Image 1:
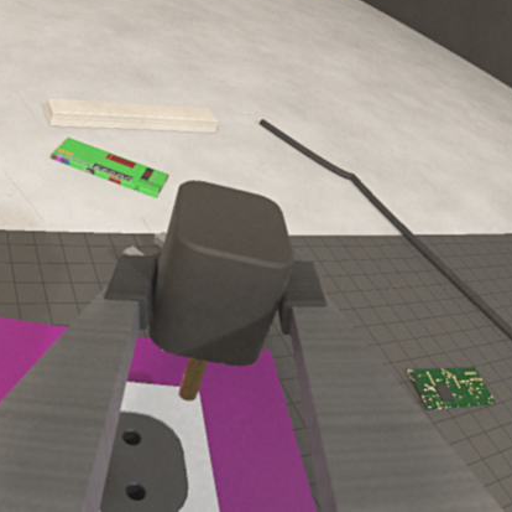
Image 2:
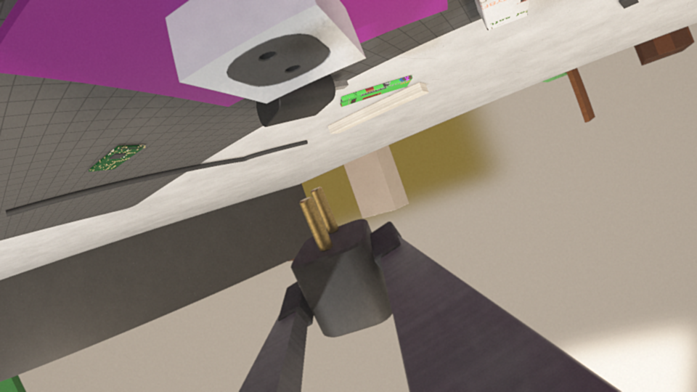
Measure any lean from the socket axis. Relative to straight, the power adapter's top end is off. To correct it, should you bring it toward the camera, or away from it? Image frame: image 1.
toward
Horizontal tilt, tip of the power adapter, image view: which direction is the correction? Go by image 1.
Left
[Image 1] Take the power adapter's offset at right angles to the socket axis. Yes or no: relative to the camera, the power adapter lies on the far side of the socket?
Yes
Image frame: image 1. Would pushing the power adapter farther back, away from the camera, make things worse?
Yes
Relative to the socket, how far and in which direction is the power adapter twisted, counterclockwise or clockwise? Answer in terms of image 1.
It's twisted 9° clockwise.
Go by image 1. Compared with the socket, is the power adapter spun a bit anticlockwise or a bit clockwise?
clockwise
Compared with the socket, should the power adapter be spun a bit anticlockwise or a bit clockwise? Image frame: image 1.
anticlockwise
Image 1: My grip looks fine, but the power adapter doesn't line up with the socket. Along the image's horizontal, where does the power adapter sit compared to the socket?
To the right of it.
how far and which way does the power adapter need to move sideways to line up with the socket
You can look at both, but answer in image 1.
4 mm left
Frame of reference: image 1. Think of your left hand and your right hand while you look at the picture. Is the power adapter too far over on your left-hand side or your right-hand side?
It's too far over on the right-hand side.
